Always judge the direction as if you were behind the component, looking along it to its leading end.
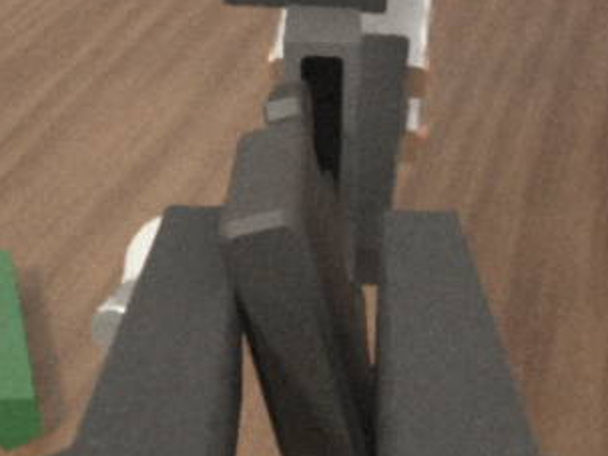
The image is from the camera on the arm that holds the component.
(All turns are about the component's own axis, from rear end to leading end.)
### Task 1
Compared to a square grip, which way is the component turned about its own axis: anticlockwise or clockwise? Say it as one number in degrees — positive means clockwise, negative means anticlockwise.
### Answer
-16

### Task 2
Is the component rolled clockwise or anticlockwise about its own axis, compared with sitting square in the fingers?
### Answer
Anticlockwise
